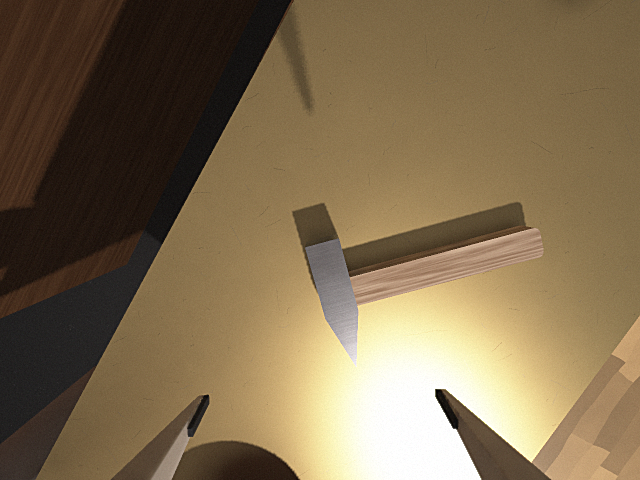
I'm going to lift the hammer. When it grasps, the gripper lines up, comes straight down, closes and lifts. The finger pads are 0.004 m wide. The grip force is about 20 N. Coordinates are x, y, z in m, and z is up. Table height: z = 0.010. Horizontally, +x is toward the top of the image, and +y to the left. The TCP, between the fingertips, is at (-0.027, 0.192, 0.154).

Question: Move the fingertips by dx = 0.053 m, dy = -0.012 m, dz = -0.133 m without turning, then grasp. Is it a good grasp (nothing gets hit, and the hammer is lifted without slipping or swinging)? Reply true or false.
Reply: false
